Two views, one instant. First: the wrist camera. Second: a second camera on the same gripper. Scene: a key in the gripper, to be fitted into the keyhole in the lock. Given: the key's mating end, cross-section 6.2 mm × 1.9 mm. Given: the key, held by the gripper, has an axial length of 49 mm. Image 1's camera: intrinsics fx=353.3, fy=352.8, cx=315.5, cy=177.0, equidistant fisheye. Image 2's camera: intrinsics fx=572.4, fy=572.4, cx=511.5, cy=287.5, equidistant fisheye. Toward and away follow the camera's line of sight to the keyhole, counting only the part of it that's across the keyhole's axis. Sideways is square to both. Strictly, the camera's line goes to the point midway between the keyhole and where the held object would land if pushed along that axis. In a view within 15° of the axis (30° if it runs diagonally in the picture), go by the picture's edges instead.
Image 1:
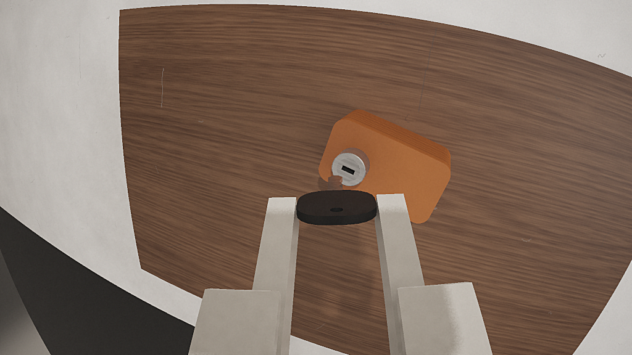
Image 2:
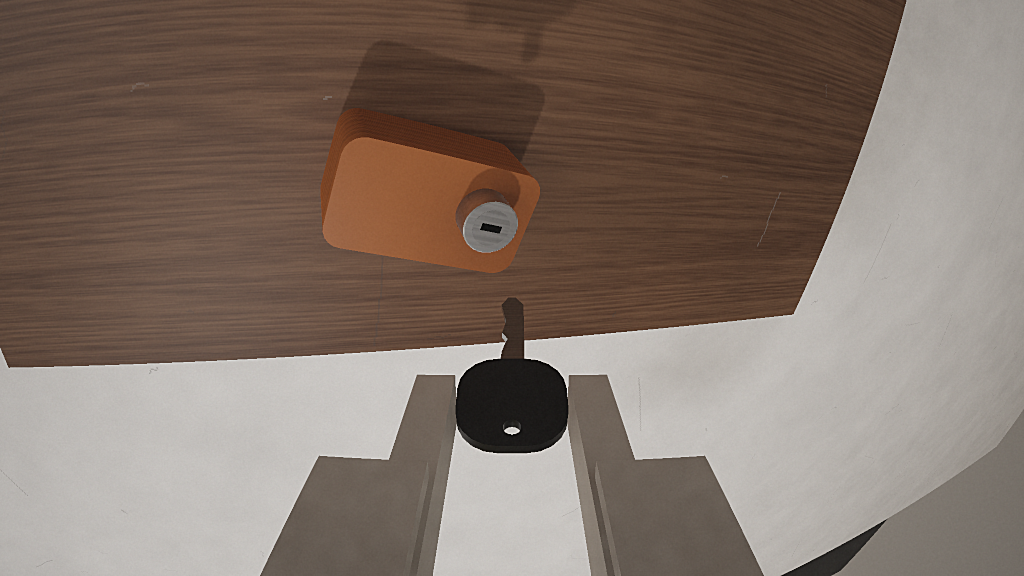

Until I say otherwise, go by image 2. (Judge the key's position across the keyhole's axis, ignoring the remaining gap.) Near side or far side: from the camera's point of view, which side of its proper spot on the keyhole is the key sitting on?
Far side
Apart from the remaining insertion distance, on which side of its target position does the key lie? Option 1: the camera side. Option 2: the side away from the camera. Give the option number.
2
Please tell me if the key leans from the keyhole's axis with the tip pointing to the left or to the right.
Right
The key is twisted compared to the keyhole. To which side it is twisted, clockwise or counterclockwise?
Counterclockwise
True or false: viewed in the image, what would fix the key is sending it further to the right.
True
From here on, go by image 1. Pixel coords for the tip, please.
(335, 177)
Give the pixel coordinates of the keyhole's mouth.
(348, 170)
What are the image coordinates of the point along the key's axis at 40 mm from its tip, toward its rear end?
(336, 210)
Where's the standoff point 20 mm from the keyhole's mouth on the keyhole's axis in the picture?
(336, 184)
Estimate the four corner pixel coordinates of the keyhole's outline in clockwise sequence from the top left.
(342, 165), (355, 170), (353, 174), (341, 169)
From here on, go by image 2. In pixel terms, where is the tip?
(511, 299)
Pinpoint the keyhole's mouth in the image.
(491, 228)
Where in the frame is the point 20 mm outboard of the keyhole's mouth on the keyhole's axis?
(511, 261)
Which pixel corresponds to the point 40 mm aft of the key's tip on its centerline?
(511, 418)
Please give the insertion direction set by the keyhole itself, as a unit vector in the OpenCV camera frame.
[-0.31, -0.55, 0.78]
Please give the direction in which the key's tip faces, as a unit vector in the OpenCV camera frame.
[0.00, -0.65, 0.76]
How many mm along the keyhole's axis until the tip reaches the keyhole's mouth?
28.8 mm
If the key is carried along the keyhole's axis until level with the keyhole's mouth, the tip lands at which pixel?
(483, 248)
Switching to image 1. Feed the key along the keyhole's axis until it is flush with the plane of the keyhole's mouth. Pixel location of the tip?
(353, 157)
